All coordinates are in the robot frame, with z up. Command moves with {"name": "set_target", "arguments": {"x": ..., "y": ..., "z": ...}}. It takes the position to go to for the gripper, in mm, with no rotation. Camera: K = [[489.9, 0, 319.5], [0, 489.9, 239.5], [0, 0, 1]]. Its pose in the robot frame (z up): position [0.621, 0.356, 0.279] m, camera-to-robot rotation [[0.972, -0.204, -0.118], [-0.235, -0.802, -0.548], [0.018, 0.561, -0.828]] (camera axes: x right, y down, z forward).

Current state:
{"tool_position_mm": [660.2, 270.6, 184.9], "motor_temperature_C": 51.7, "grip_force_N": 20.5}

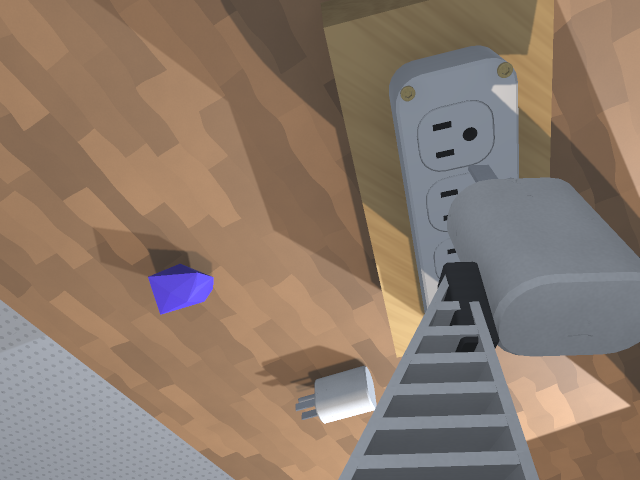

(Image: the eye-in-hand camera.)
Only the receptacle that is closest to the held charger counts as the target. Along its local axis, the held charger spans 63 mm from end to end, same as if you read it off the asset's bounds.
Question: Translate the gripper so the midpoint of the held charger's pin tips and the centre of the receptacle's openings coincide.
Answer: {"name": "set_target", "arguments": {"x": 661.5, "y": 264.5, "z": 132.2}}
